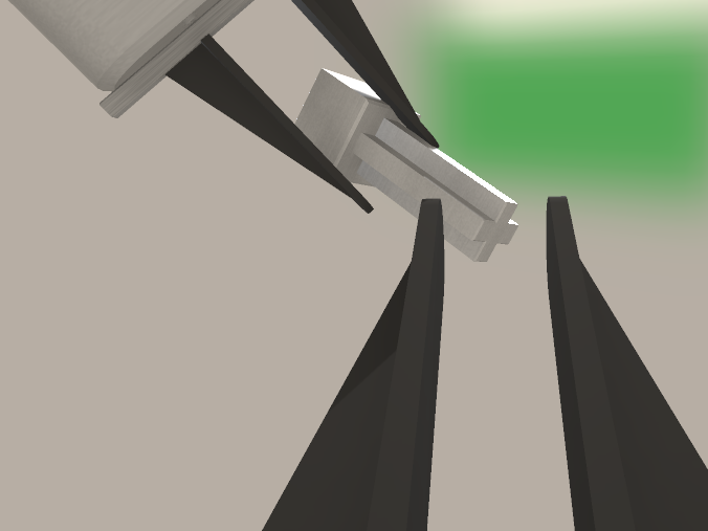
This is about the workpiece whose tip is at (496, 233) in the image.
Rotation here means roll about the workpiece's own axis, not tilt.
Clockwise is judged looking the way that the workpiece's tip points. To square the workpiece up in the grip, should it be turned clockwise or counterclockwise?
counterclockwise

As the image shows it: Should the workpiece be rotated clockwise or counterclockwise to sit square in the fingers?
clockwise

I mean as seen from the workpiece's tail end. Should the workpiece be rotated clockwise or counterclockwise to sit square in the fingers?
counterclockwise
